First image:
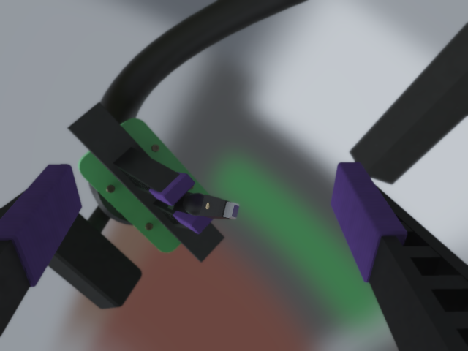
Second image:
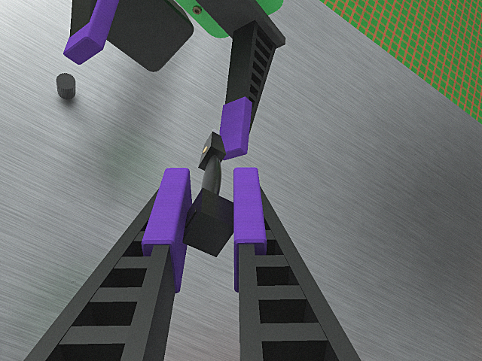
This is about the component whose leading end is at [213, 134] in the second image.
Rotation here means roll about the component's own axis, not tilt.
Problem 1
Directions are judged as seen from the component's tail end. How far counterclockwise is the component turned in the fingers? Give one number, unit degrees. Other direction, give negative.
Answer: -31
